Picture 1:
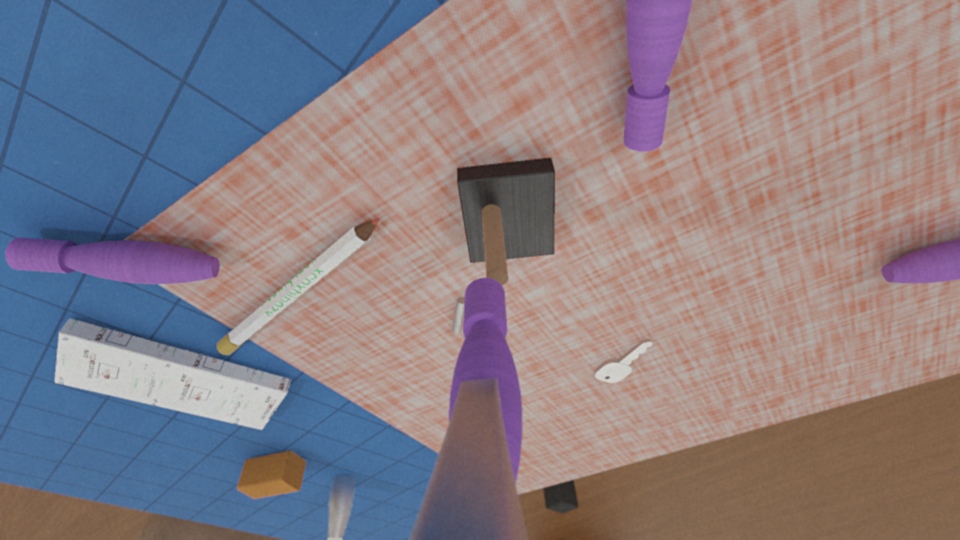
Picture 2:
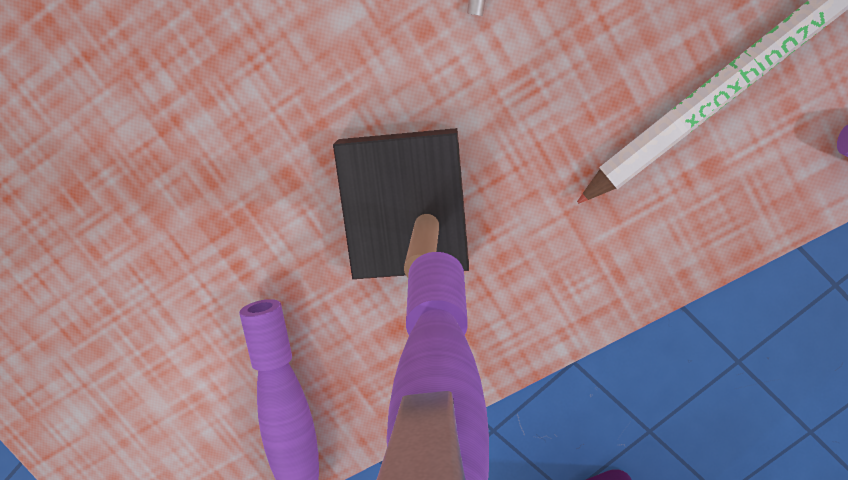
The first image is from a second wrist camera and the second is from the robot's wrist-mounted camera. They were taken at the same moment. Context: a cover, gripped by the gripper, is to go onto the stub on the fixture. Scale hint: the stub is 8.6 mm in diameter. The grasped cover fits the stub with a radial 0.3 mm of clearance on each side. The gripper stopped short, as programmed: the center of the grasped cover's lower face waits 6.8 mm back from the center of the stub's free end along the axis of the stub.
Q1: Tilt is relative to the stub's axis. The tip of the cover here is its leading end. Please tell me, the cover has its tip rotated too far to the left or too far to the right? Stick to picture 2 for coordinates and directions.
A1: Too far to the left.
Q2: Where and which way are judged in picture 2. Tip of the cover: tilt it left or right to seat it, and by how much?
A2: Right by 4°
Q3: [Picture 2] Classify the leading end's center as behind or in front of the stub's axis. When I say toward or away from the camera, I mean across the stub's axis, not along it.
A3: In front
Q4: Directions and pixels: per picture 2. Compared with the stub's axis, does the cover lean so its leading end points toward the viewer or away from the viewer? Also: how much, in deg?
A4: Toward, 13°
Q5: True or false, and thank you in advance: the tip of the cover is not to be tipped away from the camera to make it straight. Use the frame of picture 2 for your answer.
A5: False
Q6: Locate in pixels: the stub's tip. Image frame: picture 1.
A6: (497, 279)
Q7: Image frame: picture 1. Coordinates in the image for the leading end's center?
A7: (484, 294)
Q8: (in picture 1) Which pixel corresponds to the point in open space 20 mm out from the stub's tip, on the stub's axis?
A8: (501, 319)
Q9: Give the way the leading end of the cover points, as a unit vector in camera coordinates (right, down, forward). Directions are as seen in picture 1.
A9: [0.01, -0.52, 0.85]
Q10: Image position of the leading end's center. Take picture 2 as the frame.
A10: (436, 274)
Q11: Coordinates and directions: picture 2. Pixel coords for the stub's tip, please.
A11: (419, 268)
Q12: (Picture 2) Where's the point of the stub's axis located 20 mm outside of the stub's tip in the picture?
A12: (413, 296)
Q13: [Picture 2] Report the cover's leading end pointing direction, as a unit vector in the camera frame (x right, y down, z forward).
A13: [0.01, -0.52, 0.85]
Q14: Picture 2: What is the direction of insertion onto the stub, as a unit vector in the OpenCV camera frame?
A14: [0.06, -0.31, 0.95]
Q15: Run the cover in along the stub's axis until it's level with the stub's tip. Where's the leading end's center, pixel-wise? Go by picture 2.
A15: (437, 266)
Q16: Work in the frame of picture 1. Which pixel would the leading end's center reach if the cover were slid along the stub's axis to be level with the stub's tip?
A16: (484, 281)
